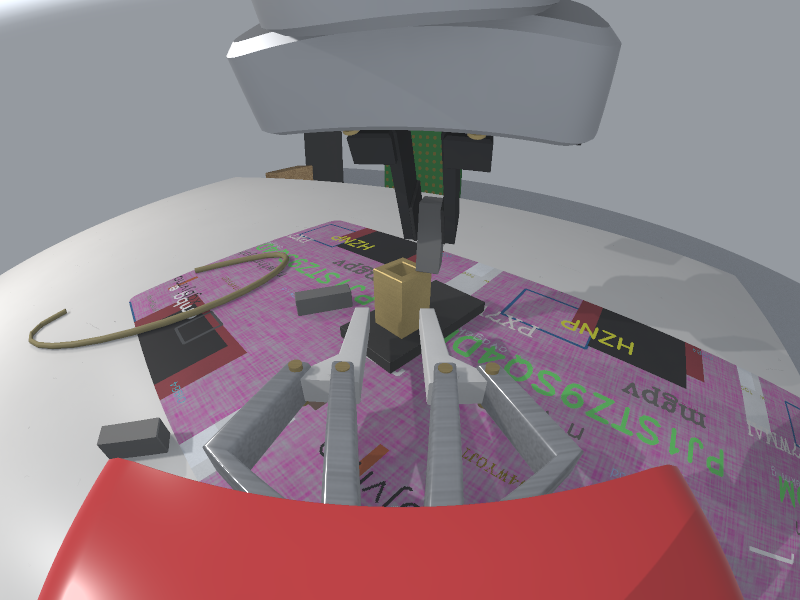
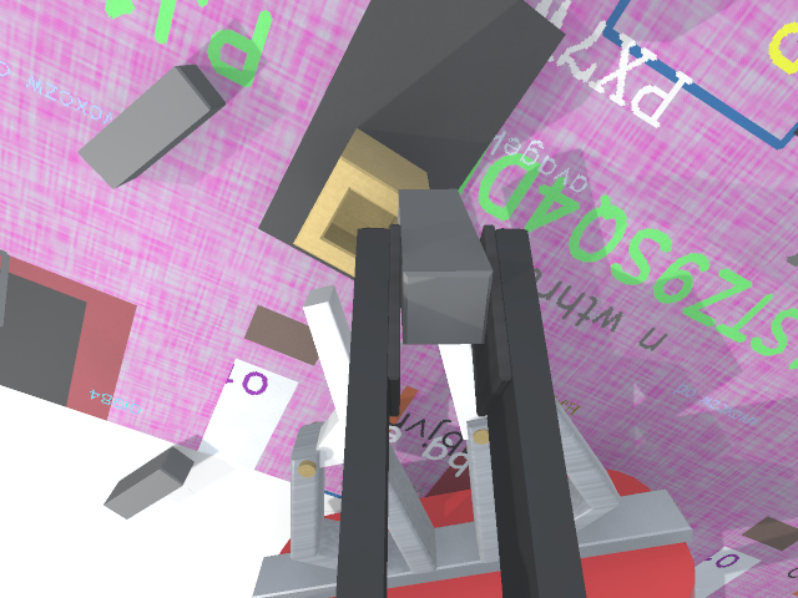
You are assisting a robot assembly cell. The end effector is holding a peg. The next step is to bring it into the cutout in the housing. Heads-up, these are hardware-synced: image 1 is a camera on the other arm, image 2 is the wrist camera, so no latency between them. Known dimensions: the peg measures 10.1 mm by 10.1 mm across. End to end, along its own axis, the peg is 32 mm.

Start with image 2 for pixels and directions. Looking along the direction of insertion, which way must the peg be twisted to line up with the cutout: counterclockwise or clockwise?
clockwise
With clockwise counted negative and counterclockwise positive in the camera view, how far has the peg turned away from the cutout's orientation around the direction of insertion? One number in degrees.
+32°
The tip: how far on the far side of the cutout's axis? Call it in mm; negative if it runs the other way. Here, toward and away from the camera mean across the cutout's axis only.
-3.4
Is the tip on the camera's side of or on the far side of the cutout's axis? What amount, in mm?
3.4 mm to the camera's side
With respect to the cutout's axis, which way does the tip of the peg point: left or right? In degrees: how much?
2 degrees left
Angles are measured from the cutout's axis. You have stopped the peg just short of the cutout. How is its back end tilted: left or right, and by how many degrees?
Right, 2°
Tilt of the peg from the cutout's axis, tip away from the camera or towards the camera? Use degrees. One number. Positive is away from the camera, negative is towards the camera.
-1
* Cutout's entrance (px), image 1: (402, 268)
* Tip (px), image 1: (428, 268)
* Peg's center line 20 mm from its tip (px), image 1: (432, 226)
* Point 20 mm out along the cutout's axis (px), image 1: (402, 226)
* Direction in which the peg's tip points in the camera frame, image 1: [-0.03, 0.84, 0.54]
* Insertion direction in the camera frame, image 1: [0.00, 0.86, 0.51]
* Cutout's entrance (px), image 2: (361, 229)
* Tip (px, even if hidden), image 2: (426, 216)
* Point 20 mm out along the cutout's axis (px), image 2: (350, 279)
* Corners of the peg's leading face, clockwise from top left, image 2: (400, 191), (453, 190), (450, 240), (400, 240)
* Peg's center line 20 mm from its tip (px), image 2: (436, 266)
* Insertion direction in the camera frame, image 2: [0.01, -0.49, 0.87]
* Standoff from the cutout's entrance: 0.4 mm
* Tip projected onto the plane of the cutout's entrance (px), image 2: (426, 215)
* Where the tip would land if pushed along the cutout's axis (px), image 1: (428, 269)
